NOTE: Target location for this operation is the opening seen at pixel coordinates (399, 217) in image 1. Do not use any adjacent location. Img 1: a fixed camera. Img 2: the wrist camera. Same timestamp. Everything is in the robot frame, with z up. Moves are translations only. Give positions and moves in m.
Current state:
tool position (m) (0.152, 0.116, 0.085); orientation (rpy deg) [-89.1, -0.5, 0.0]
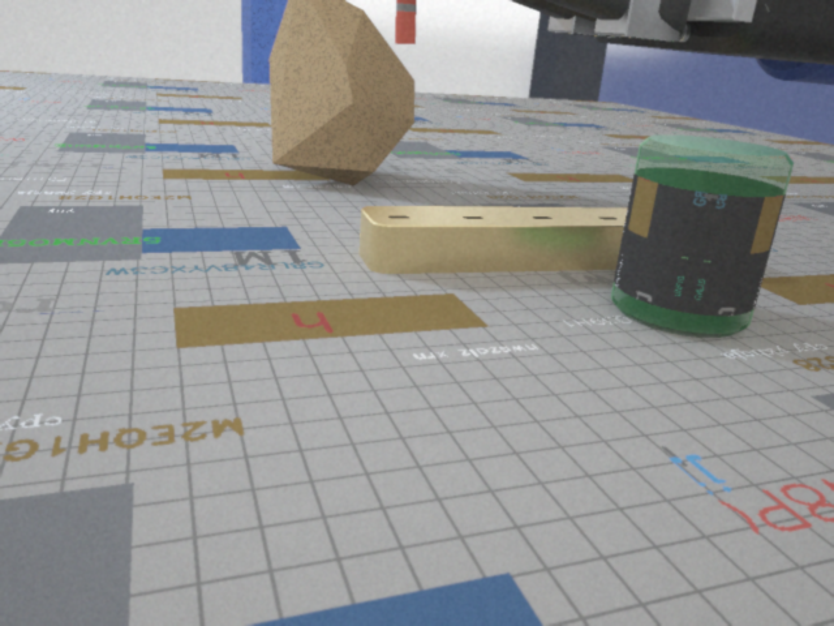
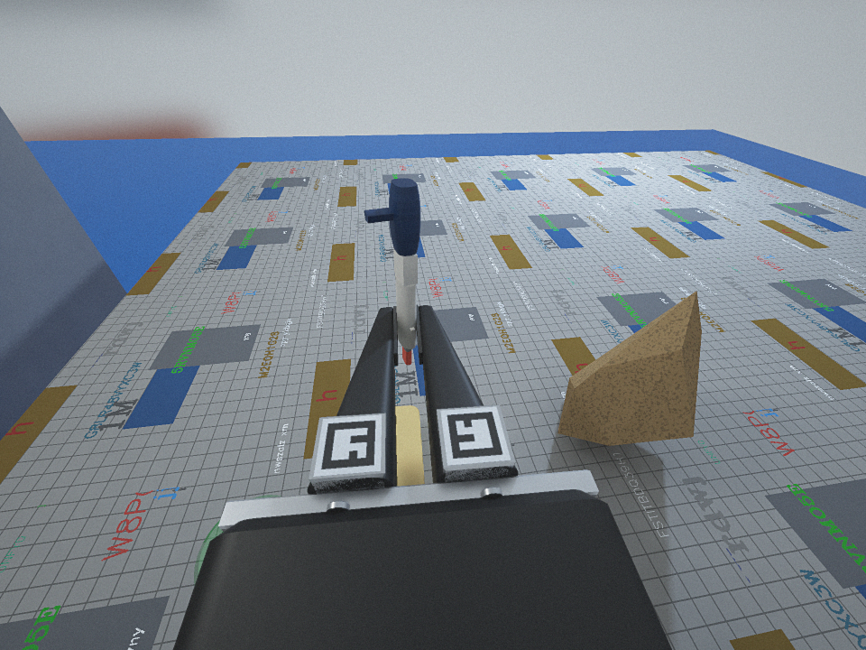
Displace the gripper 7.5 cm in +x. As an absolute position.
(0.227, 0.116, 0.085)
